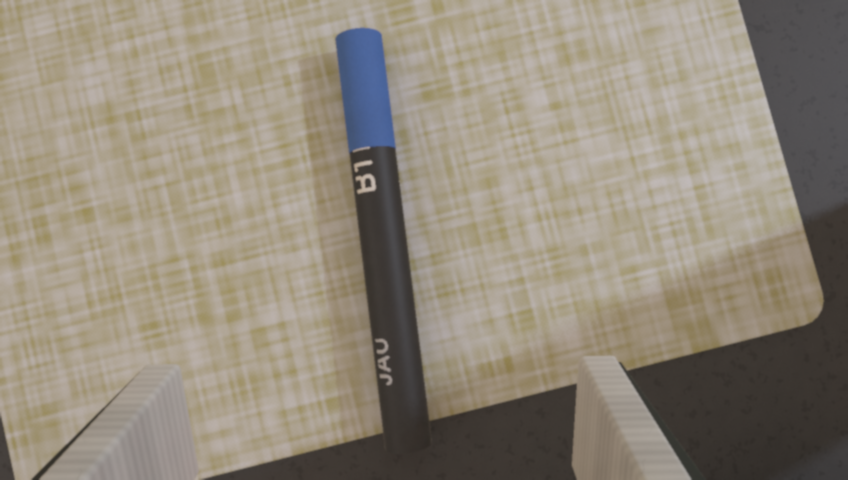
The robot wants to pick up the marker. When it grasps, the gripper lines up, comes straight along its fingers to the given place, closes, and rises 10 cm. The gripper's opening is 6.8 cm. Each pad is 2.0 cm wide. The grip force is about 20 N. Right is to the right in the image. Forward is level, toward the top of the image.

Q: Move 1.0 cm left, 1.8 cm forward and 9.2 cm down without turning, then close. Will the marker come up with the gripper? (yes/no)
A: yes

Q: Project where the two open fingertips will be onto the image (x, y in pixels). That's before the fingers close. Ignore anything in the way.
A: [279, 290] and [477, 286]

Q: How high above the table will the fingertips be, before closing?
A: 0.7 cm
